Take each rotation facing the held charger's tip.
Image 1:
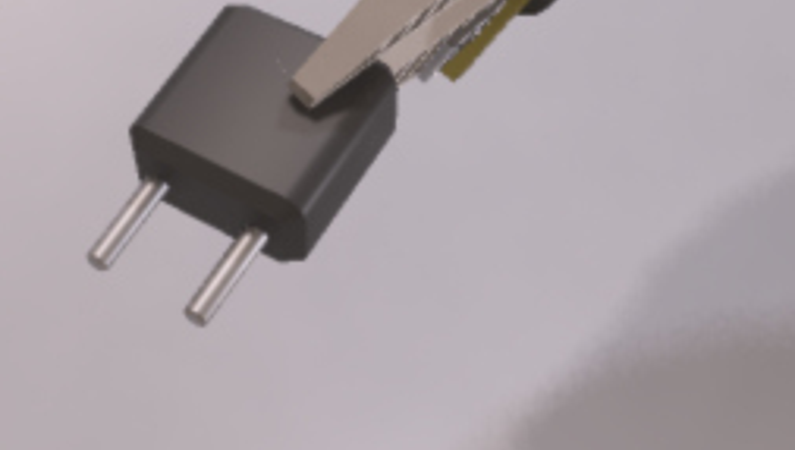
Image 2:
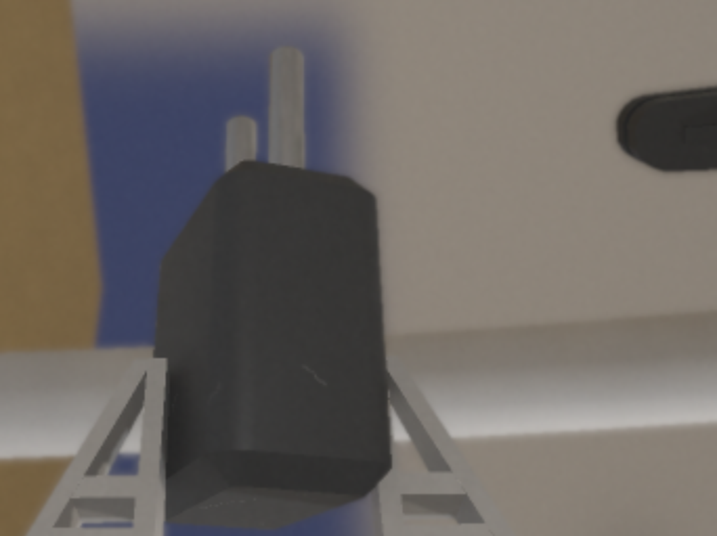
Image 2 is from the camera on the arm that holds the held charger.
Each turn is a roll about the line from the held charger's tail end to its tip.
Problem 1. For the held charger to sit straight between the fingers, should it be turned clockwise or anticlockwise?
clockwise
